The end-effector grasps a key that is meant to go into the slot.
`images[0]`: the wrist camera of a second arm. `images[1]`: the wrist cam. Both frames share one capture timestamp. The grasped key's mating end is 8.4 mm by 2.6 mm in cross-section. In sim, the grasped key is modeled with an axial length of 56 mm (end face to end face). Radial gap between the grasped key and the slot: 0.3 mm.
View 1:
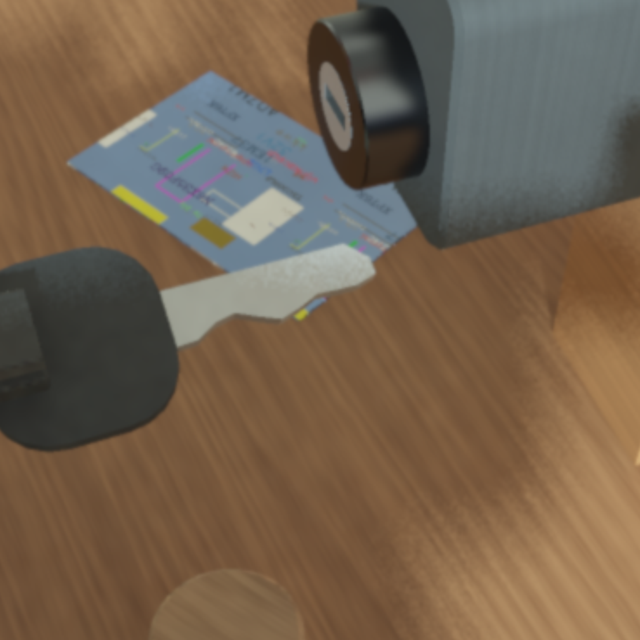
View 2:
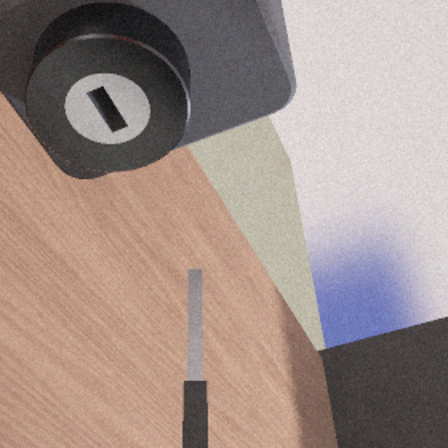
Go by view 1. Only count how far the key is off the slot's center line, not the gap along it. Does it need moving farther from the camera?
Yes.
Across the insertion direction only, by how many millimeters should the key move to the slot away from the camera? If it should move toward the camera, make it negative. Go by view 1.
+25.7 mm
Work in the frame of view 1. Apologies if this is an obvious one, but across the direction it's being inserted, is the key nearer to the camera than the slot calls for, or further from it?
nearer
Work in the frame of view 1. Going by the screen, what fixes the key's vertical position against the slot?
Bring it higher
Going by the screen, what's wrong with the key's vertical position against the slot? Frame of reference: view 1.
It's low
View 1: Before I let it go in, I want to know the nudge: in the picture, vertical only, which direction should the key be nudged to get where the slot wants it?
Up
